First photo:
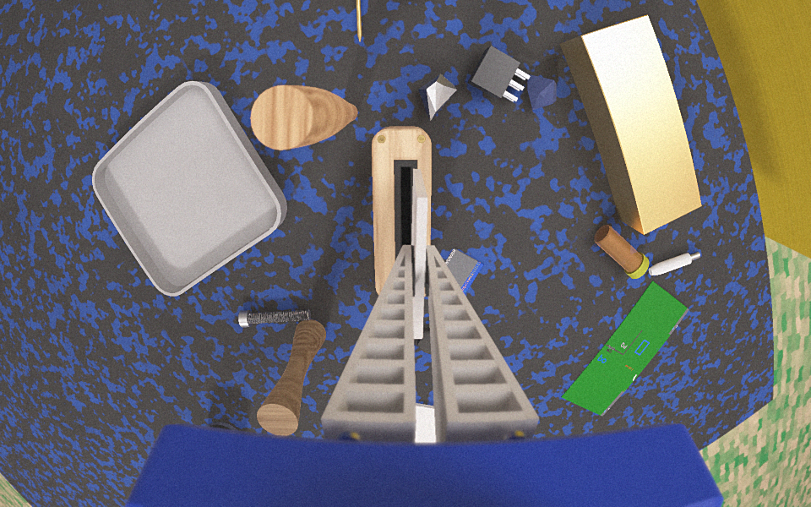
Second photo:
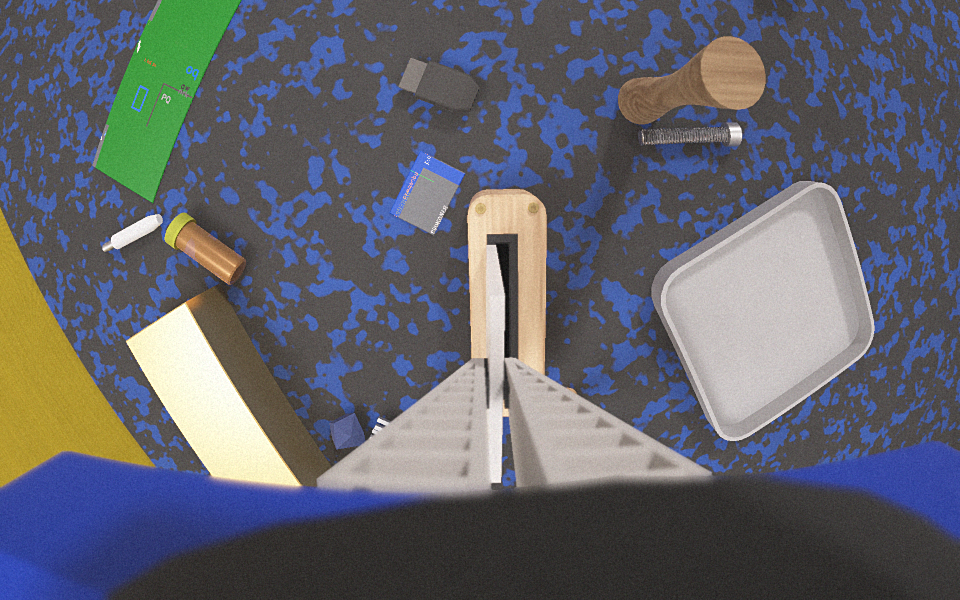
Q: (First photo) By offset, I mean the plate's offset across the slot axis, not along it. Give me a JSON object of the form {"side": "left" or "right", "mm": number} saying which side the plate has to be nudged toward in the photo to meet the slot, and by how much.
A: {"side": "left", "mm": 5.4}
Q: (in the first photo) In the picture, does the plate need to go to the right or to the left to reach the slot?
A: It needs to go to the left.
